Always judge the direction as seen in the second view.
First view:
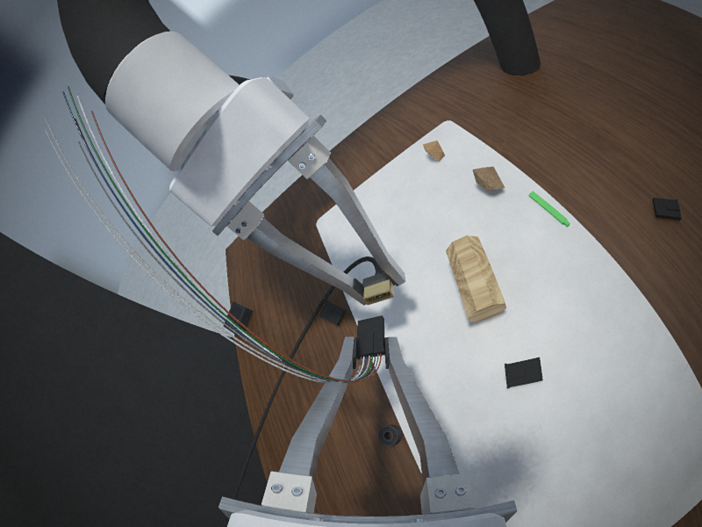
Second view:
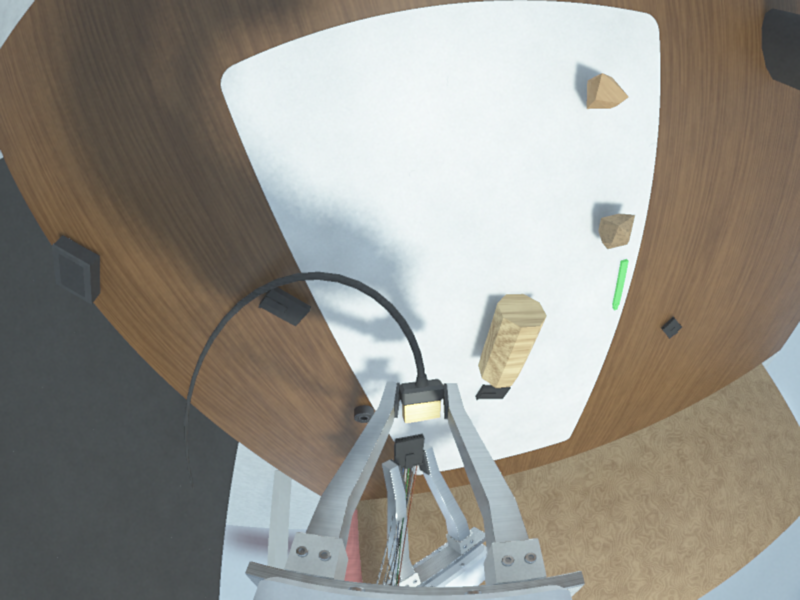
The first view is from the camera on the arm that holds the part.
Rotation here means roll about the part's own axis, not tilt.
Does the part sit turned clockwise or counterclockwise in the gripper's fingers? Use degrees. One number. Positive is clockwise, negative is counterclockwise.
+21
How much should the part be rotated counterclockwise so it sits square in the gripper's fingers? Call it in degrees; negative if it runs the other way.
+21
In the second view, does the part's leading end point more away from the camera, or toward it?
Toward
